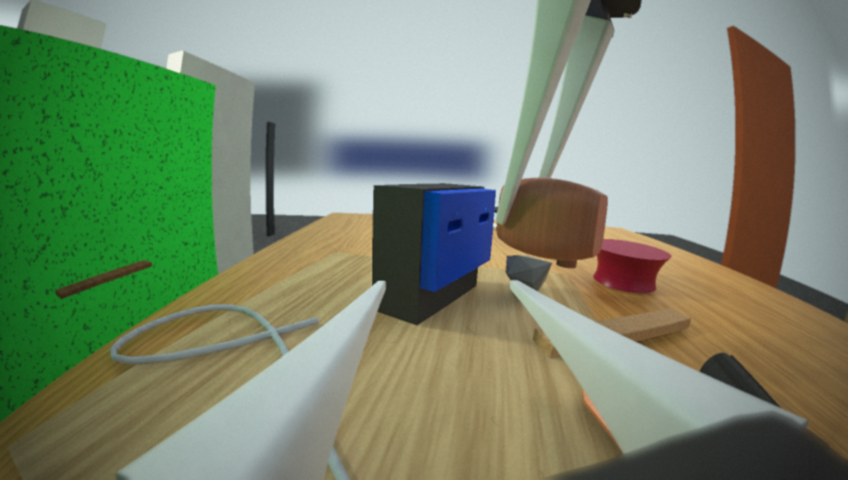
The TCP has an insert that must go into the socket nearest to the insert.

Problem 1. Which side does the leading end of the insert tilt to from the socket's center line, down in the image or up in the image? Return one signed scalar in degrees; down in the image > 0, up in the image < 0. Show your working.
Leading end at (500, 209)
50 mm back along its center line: (592, 223)
If it were straight, that would be at (594, 222)
The difference has a component of 1.9 px down in the image
At about 2.08 px/mm, that's 1.9 / 2.08 = 0.9 mm
Its back end leans asin(0.9 / 50) = 1° that way, so its leading end points up in the image
So: -1
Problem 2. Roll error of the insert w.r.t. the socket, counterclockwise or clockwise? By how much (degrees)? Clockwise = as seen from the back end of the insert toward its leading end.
clockwise, 3 degrees
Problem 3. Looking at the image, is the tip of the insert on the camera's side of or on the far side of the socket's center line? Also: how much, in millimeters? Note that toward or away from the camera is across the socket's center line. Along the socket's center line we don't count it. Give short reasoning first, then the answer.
Leading end at (500, 209), socket at (455, 225)
Gap along the axis ≈ 27.9 mm
Pushed straight in, it lands at (454, 204)
Its miss has a component of 4.0 px towards the camera
Scale that way ≈ 0.77 px/mm
Offset = 4.0 / 0.77 = 5.2 mm
So: camera's side, 5.2 mm
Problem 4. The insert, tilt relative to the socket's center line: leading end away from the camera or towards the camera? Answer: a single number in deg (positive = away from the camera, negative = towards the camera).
6
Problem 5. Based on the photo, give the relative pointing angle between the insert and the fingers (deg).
74 degrees
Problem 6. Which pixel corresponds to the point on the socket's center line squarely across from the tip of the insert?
(500, 232)
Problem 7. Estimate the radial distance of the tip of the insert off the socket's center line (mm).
13.3 mm
